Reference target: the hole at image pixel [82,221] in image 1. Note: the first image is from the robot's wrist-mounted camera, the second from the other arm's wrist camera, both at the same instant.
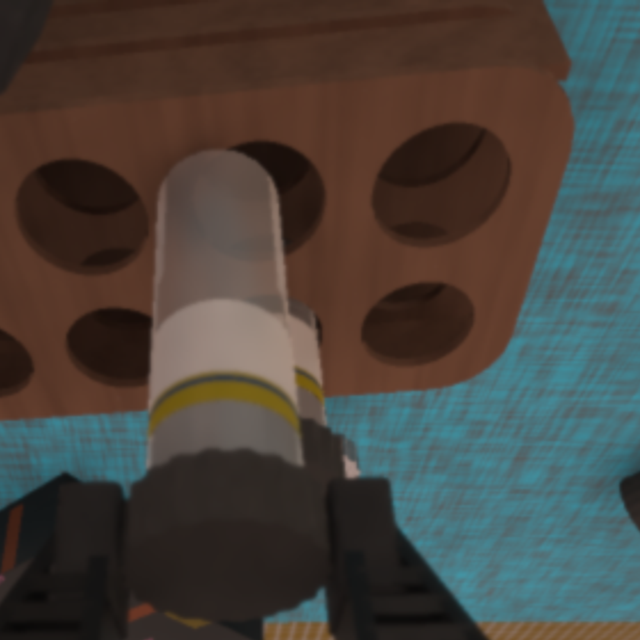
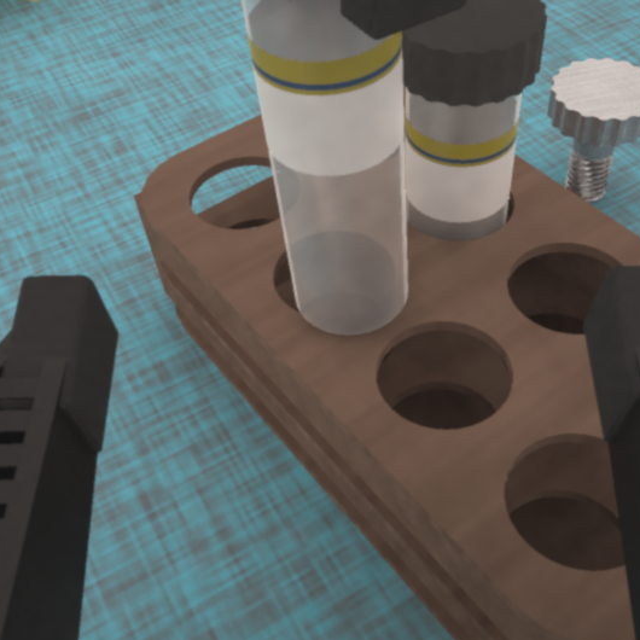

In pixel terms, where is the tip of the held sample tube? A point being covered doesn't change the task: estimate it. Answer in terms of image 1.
(218, 204)
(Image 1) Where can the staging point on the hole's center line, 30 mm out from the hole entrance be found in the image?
(68, 331)
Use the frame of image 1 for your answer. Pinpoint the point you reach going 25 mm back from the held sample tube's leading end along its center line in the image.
(220, 292)
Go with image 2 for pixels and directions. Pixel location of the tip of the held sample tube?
(351, 295)
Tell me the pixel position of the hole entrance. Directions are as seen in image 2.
(444, 372)
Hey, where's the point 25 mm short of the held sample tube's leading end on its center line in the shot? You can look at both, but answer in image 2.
(342, 201)
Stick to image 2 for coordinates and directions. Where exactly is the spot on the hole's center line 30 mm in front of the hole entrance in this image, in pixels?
(450, 258)
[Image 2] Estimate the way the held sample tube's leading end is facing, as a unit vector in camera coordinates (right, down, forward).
[0.06, 0.63, 0.78]
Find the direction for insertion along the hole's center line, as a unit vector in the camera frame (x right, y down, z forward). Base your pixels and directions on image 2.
[0.04, 0.63, 0.77]
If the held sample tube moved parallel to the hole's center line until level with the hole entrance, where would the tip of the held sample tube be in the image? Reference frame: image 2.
(352, 296)
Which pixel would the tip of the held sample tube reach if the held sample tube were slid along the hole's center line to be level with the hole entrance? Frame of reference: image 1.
(218, 203)
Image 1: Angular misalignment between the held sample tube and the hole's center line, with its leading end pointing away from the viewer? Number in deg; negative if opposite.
+1.1
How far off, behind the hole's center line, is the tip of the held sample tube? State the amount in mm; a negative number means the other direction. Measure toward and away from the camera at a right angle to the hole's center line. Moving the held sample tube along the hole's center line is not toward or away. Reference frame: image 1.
-7.4
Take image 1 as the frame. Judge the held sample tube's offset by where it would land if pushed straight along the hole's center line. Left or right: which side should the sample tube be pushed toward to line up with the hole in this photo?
left
